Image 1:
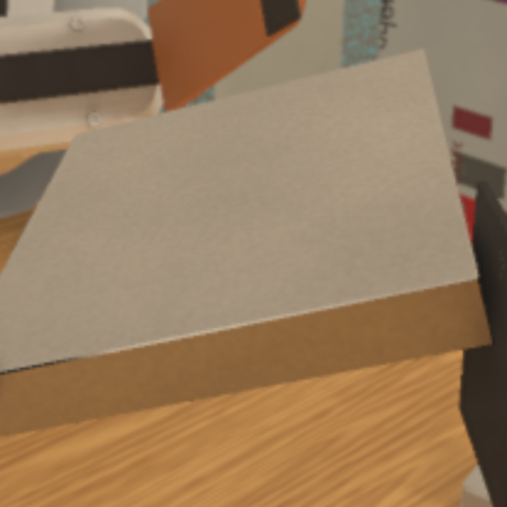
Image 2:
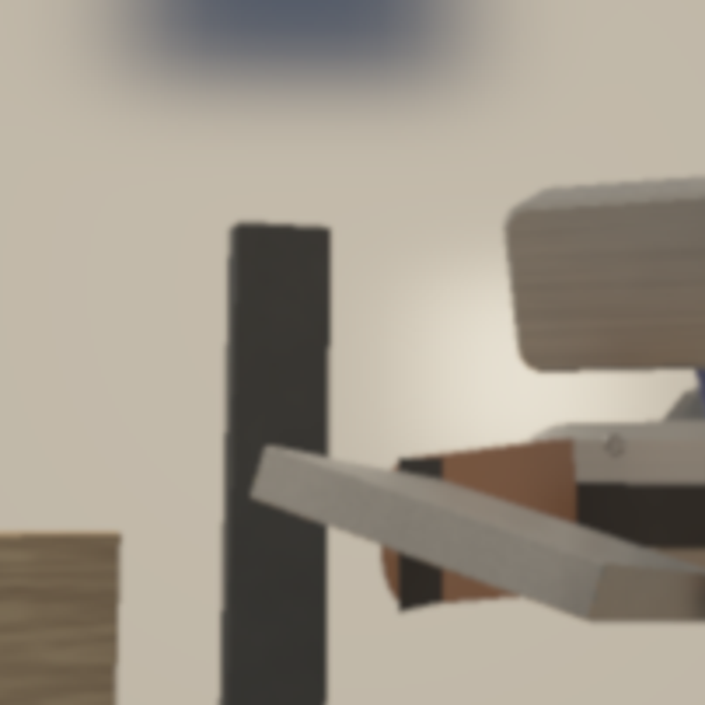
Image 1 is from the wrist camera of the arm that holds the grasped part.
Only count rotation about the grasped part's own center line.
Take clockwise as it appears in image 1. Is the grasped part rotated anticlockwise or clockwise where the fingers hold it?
Anticlockwise

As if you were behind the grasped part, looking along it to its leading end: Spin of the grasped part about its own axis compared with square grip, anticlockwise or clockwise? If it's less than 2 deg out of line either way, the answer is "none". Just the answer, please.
Anticlockwise

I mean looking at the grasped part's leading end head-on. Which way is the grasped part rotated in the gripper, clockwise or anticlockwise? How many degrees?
17 deg clockwise
